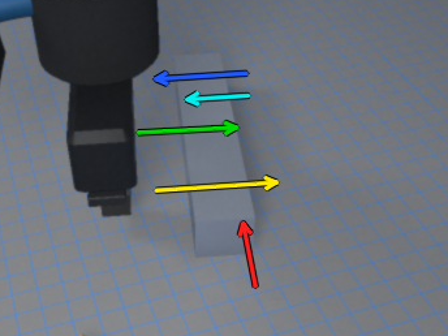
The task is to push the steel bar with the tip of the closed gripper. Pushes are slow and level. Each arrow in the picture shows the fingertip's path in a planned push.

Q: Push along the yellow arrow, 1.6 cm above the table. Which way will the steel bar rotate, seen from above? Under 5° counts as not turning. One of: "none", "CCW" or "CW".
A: CCW
